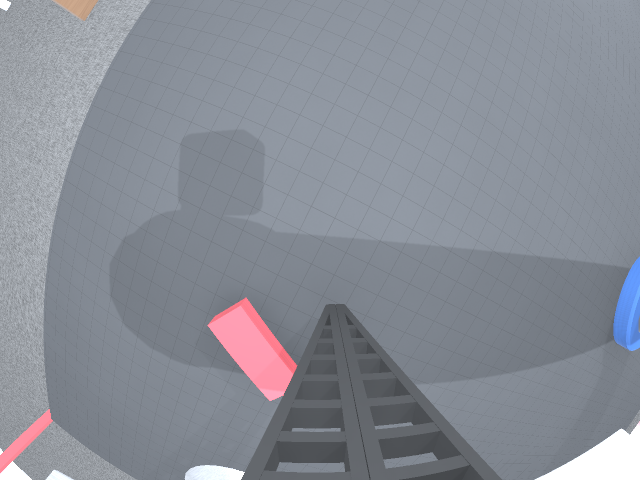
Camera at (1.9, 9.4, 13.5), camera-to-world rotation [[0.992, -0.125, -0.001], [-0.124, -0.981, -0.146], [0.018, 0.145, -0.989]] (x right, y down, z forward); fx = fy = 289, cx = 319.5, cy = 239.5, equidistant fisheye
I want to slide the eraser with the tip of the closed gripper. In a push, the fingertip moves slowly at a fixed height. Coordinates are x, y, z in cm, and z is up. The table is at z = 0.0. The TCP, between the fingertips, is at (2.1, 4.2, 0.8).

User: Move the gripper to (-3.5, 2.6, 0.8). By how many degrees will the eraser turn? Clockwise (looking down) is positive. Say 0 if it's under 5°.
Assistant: -46

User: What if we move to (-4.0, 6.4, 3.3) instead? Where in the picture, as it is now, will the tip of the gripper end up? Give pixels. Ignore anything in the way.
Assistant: (179, 294)
